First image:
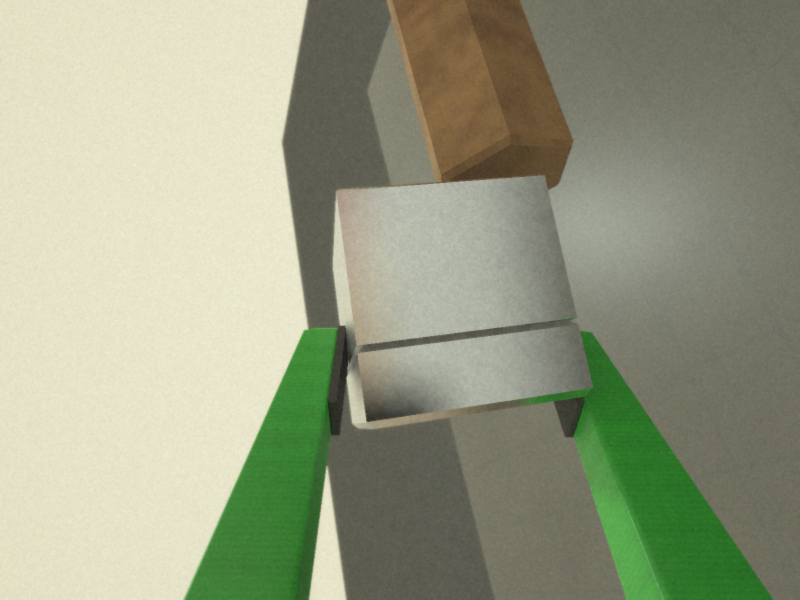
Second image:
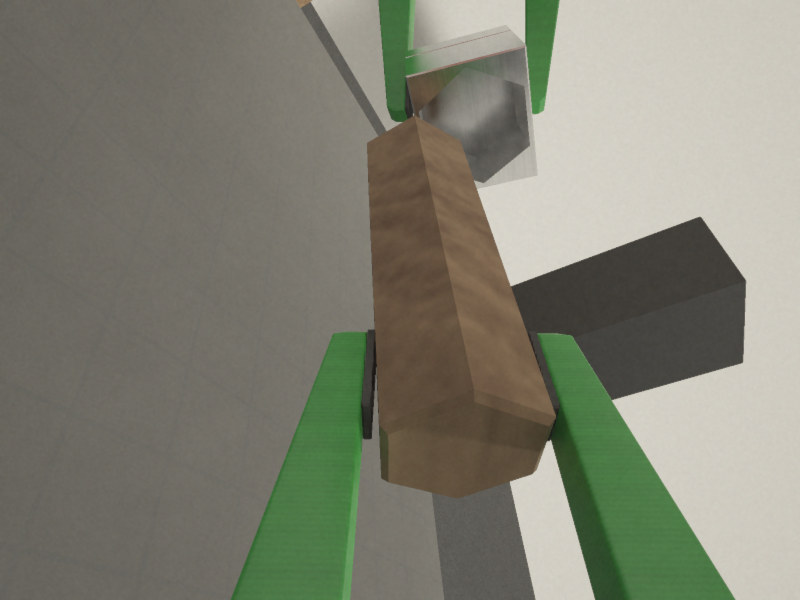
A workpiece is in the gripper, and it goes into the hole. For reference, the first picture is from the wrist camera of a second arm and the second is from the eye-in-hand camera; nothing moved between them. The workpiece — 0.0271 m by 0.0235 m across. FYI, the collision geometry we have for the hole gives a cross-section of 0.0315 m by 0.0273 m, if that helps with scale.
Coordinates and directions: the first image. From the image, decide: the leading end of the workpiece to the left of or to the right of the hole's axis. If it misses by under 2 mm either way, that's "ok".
Right

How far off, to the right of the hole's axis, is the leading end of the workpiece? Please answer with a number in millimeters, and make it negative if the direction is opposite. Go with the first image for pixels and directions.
15.9

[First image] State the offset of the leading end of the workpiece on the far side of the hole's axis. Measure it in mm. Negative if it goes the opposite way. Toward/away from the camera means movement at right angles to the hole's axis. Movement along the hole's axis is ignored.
8.3

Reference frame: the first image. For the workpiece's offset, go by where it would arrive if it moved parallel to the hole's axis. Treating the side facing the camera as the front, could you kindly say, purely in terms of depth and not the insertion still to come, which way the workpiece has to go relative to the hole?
Toward the front

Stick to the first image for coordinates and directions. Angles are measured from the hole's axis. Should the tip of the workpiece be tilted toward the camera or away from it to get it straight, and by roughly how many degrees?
Away from the camera, 5.5°

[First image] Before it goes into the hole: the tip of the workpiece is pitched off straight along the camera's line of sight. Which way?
Toward the lens

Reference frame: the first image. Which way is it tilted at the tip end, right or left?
right

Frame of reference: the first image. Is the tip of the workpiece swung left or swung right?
It's swung right.

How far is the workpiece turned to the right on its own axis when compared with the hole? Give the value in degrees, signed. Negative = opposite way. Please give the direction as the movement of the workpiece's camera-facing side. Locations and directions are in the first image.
-14.0
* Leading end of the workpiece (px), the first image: (505, 183)
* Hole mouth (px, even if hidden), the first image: (421, 226)
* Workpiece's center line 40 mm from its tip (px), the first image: (453, 21)
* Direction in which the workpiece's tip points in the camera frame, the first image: [0.21, 0.92, -0.32]
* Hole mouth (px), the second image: (475, 129)
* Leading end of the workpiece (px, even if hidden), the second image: (412, 164)
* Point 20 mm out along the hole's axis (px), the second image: (484, 156)
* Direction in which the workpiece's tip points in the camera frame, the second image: [-0.06, -0.67, 0.74]
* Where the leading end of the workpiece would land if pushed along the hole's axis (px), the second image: (412, 153)
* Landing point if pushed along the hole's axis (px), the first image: (513, 223)
